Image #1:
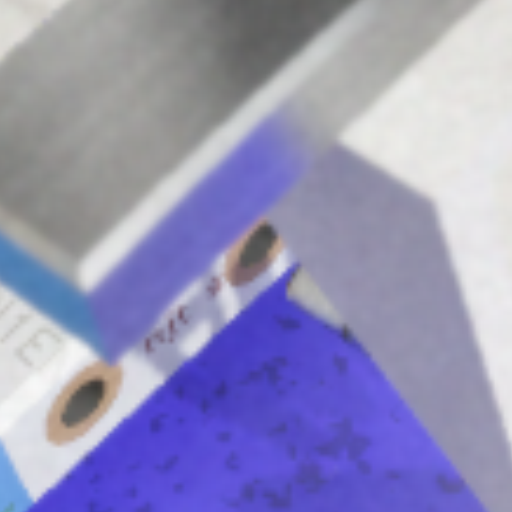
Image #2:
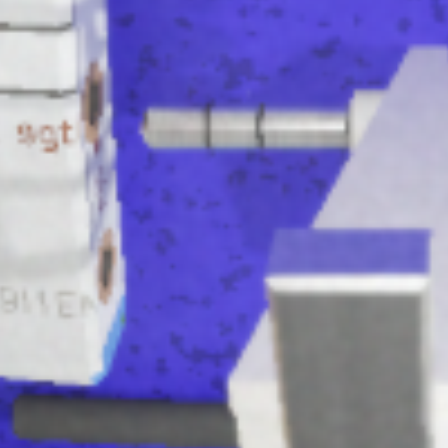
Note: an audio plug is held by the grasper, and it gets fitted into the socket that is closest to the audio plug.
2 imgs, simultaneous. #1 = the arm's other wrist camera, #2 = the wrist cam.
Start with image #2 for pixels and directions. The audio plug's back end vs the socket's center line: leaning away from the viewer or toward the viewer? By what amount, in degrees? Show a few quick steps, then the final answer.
If it were straight, the audio plug would be seen about 78° from end-on
It's seen about 77° from end-on
Its back end leans 78 - 77 = 1° toward the viewer, so its leading end points away from the viewer
Answer: 1 degree toward
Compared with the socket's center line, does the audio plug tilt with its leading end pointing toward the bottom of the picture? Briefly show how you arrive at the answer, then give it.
Leading end at (145, 126)
30 mm back along its center line: (354, 126)
If it were straight, that would be at (355, 139)
The difference has a component of 12.7 px toward the top of the picture
At about 7.15 px/mm, that's 12.7 / 7.15 = 1.8 mm
Its back end leans asin(1.8 / 30) = 3° that way, so its leading end points toward the bottom of the picture
Answer: yes
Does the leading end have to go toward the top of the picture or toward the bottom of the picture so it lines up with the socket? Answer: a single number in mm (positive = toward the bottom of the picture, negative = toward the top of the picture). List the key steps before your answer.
Leading end at (145, 126), socket at (92, 102)
Gap along the axis ≈ 8.5 mm
Pushed straight in, it lands at (88, 123)
Its miss has a component of 21.4 px toward the bottom of the picture
Scale that way ≈ 6.98 px/mm
Offset = 21.4 / 6.98 = 3.1 mm
Answer: -3.1
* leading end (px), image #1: (299, 276)
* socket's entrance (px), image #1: (259, 243)
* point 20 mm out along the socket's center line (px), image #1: (383, 338)
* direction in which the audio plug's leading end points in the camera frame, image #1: [-0.79, -0.58, 0.22]
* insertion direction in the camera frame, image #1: [-0.75, -0.62, 0.24]
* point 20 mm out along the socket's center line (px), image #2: (228, 109)
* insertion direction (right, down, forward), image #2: [-1.00, -0.06, -0.03]
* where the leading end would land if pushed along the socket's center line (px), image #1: (247, 236)
